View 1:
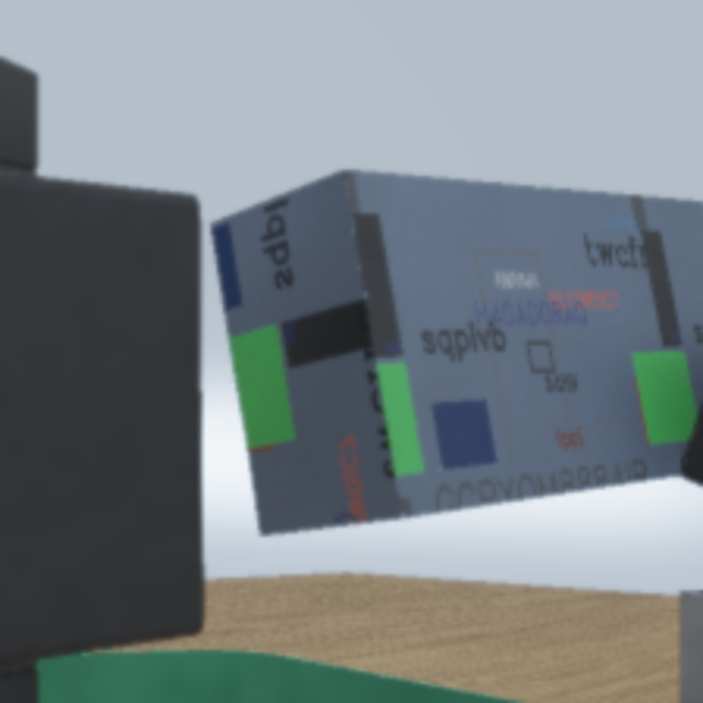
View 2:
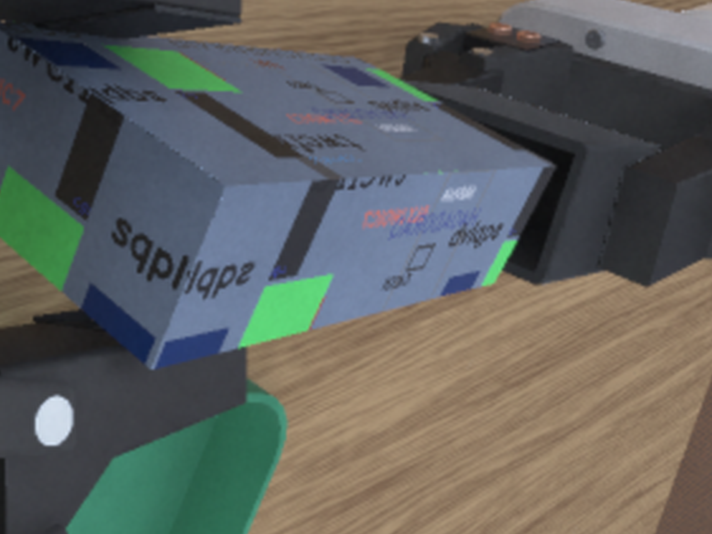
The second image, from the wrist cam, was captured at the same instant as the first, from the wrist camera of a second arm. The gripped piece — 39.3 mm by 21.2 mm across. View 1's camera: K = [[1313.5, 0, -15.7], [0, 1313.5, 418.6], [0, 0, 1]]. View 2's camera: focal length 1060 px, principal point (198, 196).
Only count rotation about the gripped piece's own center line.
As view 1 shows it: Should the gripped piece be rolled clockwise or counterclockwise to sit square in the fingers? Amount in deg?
29° clockwise
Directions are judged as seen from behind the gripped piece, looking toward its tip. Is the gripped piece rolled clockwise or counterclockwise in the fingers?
Clockwise
